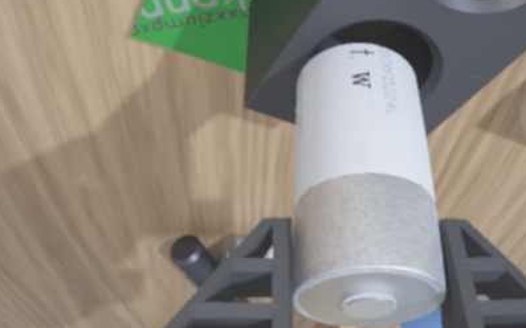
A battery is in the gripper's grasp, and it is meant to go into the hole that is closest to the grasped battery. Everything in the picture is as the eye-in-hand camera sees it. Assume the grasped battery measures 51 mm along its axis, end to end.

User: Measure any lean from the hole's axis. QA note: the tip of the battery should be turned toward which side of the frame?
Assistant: Left
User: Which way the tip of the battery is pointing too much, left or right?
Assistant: It points too much to the right.
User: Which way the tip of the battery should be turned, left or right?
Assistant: It should be turned to the left.
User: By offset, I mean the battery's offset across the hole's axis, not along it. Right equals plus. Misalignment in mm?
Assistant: -4.2 mm
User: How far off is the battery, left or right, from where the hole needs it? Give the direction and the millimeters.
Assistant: 4.2 mm left
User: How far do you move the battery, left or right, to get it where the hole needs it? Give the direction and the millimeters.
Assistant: 4.2 mm right
